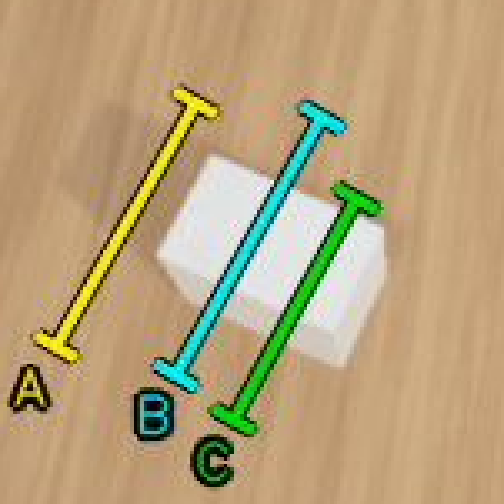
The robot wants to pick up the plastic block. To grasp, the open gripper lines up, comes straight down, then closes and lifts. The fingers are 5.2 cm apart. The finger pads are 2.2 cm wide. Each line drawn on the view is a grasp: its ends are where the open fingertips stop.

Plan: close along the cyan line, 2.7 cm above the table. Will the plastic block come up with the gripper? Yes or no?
Yes
